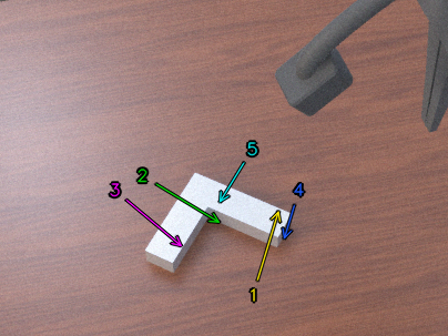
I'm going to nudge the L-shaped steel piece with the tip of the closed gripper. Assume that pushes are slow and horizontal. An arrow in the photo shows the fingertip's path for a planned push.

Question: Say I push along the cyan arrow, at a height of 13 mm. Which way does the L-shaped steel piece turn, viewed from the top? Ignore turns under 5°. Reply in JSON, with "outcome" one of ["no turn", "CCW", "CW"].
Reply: {"outcome": "no turn"}
